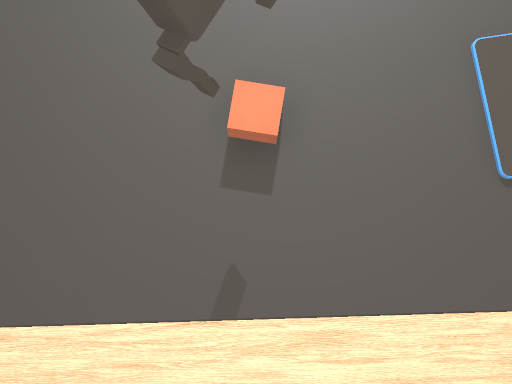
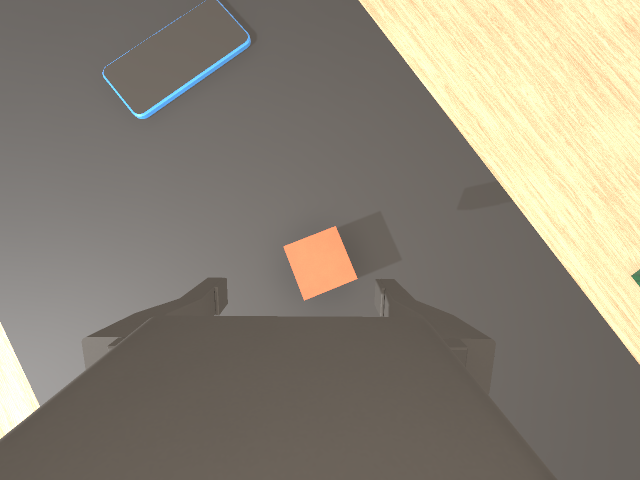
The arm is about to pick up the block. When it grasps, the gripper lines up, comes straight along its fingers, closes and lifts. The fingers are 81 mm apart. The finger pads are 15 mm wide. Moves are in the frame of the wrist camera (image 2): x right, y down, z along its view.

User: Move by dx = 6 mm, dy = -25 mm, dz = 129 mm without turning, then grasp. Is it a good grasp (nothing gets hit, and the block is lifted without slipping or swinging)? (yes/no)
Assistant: yes
